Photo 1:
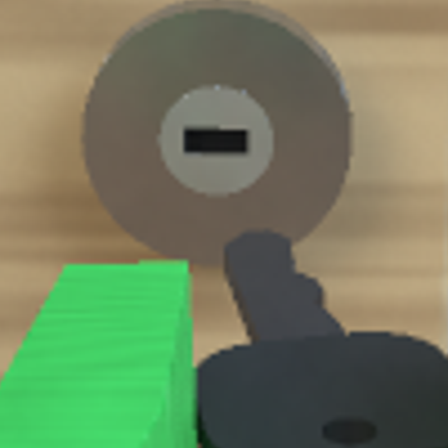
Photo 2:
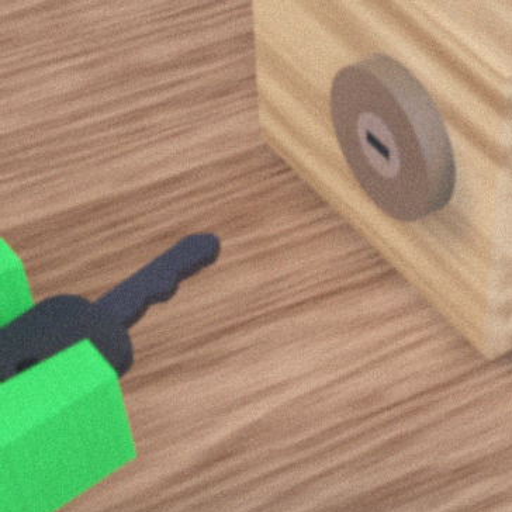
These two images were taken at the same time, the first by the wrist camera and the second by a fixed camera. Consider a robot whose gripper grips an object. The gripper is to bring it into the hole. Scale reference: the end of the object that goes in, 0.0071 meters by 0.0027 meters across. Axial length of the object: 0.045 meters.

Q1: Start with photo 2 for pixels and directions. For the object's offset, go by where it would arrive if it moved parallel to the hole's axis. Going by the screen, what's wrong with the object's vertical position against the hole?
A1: It's low

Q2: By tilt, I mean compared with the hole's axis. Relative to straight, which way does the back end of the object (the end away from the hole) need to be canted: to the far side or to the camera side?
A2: Far side

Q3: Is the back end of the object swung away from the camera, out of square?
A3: No

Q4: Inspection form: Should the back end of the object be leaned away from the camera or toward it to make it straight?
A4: The back end should be leaned 7° away from the camera.

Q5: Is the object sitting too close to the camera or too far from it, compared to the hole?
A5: Too close

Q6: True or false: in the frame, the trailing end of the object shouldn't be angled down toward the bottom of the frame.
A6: True

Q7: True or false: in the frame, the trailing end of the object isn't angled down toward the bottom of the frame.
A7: False

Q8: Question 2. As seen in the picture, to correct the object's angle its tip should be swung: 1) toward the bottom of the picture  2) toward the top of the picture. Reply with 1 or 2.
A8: 1
